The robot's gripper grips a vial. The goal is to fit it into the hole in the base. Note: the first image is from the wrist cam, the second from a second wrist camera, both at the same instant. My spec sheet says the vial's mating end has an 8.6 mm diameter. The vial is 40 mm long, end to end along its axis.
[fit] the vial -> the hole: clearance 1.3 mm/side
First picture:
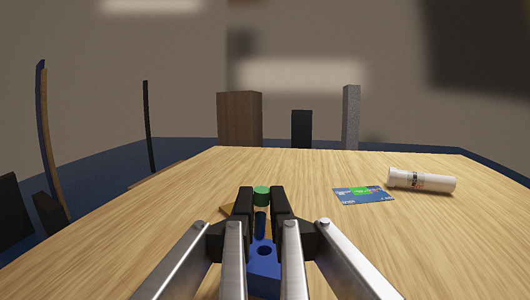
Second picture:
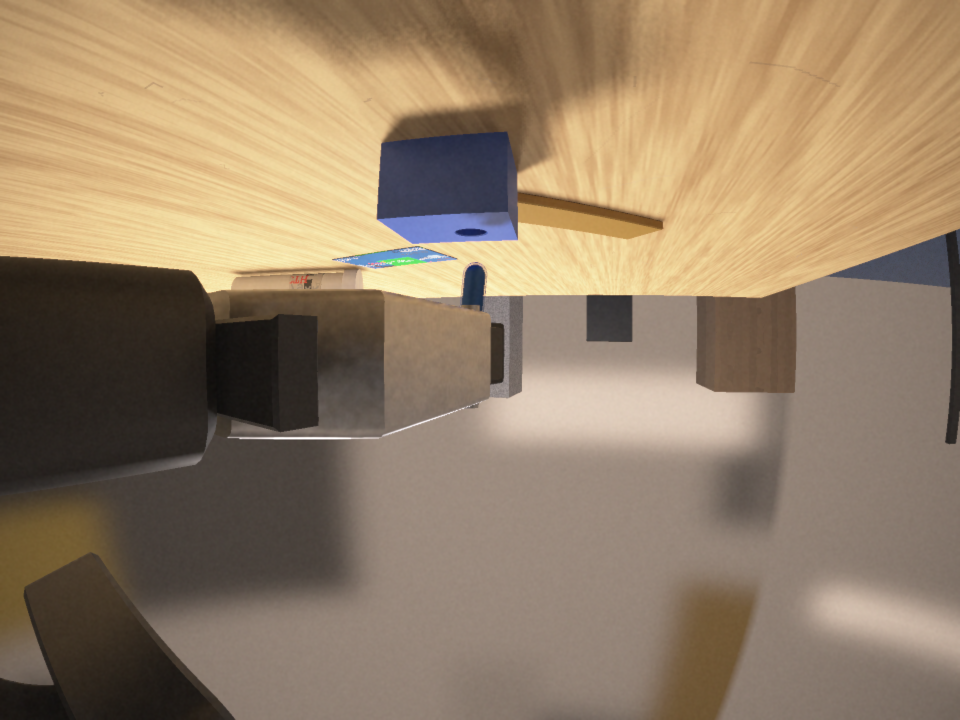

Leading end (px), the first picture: [258, 240]
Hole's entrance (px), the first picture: [264, 250]
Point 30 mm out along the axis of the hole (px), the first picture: [263, 216]
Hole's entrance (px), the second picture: [471, 232]
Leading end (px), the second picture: [476, 262]
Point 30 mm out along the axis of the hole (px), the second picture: [470, 315]
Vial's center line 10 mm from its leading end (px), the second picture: [473, 290]
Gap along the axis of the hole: 11.7 mm
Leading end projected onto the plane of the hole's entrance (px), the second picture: [476, 230]
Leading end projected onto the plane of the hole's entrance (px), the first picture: [259, 252]
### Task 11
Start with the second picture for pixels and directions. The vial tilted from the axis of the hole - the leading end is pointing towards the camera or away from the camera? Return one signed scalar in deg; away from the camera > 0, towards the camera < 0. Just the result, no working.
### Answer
0.0
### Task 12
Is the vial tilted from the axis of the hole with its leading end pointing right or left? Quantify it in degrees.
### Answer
5.0° right
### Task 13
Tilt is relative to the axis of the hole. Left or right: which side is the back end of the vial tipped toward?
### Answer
Left
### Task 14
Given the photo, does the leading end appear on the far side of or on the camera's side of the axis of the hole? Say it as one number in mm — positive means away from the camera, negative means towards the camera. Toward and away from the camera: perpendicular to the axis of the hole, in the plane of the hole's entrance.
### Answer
-3.5
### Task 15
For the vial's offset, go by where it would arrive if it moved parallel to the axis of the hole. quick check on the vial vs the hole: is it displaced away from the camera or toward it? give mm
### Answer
toward the camera, 3.5 mm
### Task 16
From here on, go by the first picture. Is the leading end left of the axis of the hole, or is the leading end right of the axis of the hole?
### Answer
Left
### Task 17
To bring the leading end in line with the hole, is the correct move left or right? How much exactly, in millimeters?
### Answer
3.4 mm right
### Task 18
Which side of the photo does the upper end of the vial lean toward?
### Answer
The right.
